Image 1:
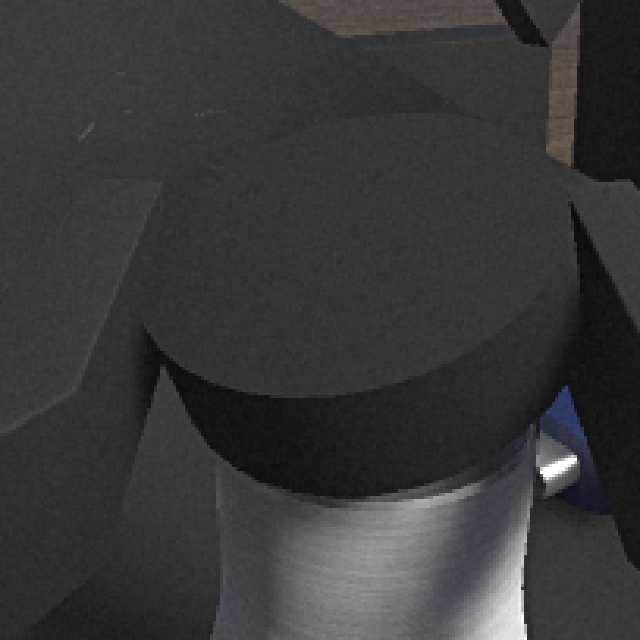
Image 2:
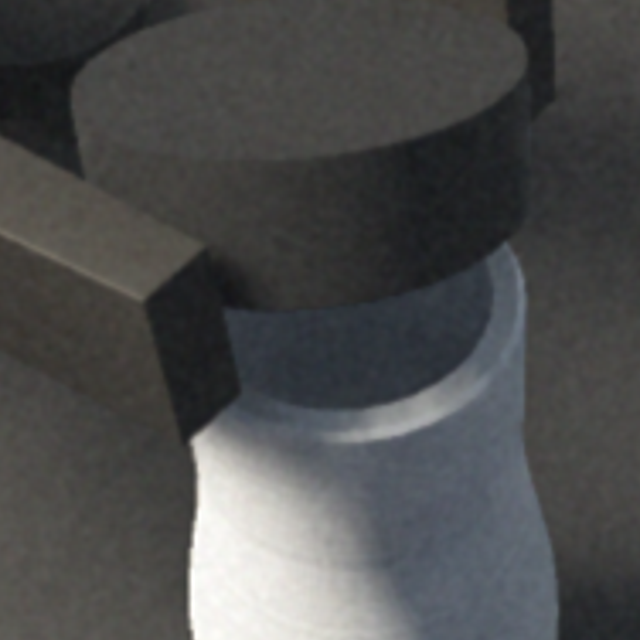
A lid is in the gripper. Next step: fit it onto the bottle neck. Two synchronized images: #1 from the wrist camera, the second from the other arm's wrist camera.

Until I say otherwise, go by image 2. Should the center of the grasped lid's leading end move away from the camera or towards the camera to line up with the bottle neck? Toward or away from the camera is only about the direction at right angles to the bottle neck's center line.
towards

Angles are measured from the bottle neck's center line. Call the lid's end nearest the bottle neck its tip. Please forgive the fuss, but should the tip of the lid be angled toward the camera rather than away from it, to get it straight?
No

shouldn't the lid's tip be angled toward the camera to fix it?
no

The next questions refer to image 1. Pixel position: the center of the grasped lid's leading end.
(379, 336)

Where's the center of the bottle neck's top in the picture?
(376, 405)

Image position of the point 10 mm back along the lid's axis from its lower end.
(352, 248)

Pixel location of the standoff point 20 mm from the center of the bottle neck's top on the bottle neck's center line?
(380, 203)

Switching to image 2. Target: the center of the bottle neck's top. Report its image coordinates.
(346, 295)

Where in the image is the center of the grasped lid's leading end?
(315, 206)

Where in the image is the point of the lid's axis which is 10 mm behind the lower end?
(302, 87)

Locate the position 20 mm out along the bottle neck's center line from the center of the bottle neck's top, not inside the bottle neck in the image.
(329, 111)

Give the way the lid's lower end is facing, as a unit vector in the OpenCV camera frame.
[0.06, 0.88, 0.48]

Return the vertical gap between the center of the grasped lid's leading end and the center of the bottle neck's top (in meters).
0.0087 m

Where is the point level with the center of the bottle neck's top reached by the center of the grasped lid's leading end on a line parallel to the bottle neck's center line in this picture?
(323, 282)

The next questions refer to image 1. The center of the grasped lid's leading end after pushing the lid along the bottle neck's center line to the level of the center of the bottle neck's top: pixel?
(377, 420)
